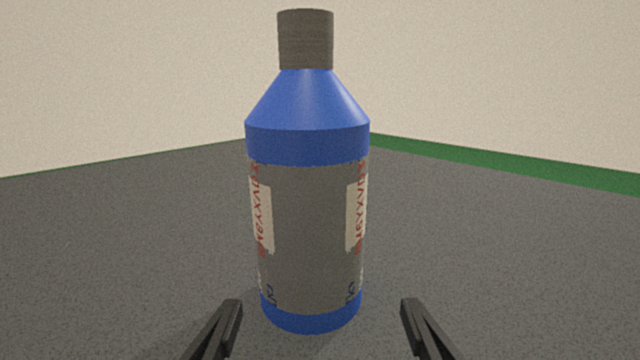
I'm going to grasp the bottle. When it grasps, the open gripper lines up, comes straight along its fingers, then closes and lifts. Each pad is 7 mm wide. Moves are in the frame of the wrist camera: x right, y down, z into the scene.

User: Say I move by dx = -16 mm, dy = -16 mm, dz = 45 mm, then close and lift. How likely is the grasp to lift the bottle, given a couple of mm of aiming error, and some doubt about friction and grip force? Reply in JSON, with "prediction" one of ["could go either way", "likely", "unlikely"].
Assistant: {"prediction": "unlikely"}

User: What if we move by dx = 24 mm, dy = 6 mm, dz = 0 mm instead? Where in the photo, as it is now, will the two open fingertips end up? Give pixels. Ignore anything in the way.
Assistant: (311, 323) and (468, 322)

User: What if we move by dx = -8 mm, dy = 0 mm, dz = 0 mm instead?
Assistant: (219, 306) and (376, 305)
